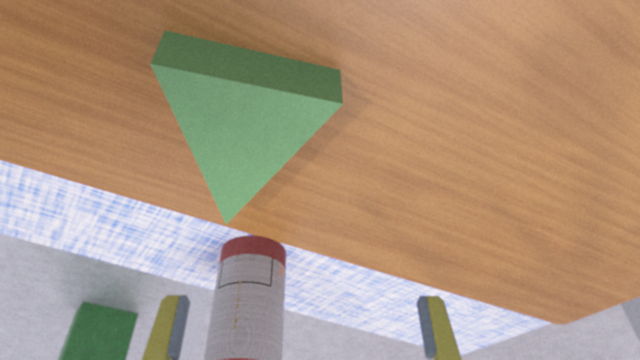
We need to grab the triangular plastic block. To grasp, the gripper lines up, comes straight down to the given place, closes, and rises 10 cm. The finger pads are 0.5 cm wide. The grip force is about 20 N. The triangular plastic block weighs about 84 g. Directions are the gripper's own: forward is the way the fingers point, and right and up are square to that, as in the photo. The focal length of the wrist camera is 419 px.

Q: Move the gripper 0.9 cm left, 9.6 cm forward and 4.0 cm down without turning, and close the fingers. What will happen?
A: A finger hits the triangular plastic block on the way in.
